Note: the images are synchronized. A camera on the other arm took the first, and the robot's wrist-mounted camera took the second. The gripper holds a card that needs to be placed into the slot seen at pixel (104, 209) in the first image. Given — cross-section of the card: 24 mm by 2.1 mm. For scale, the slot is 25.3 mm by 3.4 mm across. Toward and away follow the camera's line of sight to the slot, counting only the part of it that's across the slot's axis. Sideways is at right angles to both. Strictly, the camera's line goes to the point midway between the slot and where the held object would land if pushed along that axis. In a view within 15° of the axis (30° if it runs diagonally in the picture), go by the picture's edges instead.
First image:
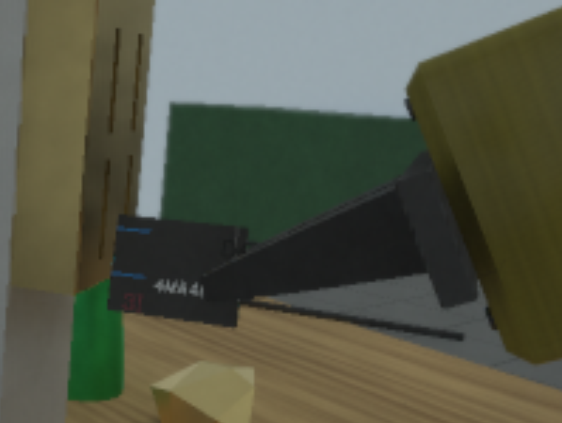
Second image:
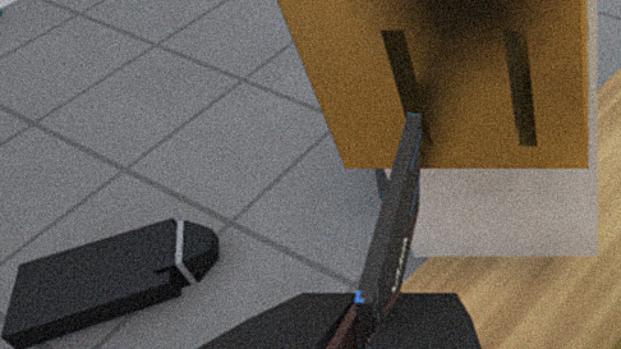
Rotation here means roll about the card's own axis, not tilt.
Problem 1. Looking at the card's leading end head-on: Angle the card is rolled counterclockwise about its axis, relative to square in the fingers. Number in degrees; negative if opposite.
11.1
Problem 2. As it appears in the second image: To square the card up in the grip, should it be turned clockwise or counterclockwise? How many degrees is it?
11.1° counterclockwise
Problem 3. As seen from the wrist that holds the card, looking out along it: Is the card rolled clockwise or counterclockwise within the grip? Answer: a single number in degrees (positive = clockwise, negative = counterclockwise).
11.1
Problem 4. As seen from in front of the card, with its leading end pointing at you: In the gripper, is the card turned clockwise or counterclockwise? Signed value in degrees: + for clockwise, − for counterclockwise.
-11.1
